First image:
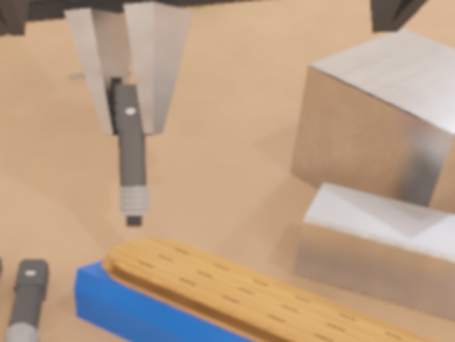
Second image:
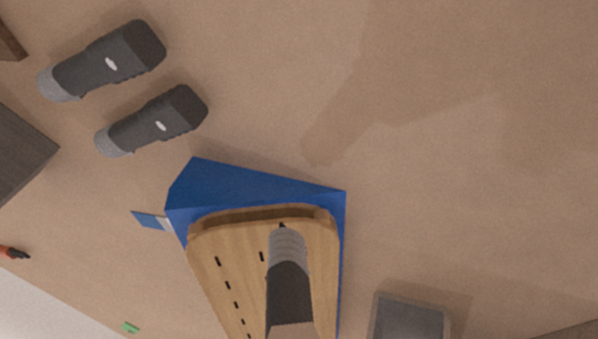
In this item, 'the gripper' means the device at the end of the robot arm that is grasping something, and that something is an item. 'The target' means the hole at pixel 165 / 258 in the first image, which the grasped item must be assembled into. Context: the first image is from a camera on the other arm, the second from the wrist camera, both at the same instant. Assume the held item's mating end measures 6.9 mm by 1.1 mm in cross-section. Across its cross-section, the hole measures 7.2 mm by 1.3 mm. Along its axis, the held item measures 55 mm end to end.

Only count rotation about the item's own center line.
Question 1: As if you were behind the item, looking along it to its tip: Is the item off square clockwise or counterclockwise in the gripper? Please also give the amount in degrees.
29° counterclockwise

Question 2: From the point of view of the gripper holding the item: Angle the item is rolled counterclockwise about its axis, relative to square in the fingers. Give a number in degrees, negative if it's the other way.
29
